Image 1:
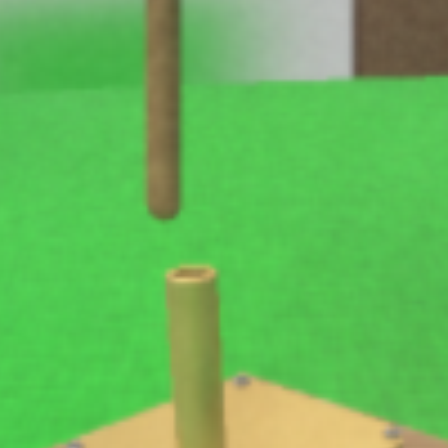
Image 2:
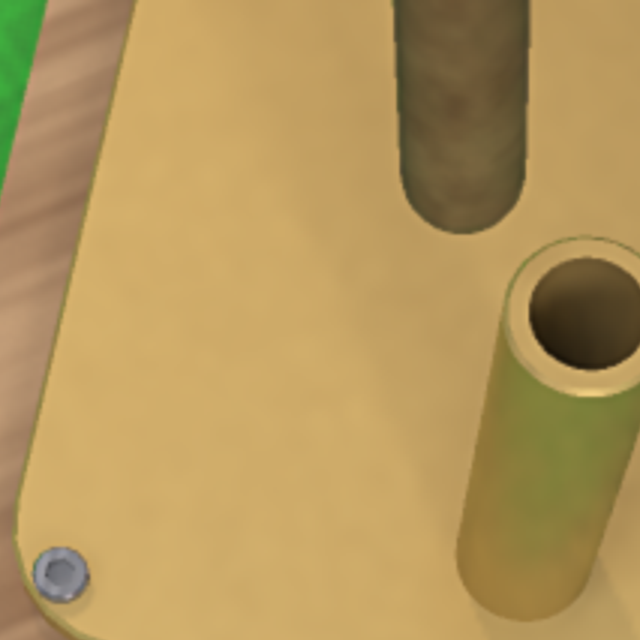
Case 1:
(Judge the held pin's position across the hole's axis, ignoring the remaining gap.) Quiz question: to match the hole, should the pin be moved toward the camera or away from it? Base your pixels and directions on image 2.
Toward it

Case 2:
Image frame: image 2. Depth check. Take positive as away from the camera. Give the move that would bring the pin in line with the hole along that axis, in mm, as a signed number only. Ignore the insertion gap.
-1

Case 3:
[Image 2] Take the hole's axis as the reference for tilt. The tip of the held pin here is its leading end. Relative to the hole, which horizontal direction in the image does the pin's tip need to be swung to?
Left

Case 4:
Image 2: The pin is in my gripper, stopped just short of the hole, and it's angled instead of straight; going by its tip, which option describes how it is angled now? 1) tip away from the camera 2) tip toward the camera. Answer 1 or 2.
2

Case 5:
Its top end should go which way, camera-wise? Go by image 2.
Toward the camera.

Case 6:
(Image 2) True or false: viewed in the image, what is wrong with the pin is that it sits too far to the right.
False

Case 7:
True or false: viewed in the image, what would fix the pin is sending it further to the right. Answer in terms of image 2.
True

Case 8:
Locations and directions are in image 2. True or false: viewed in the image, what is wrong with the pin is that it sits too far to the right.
False
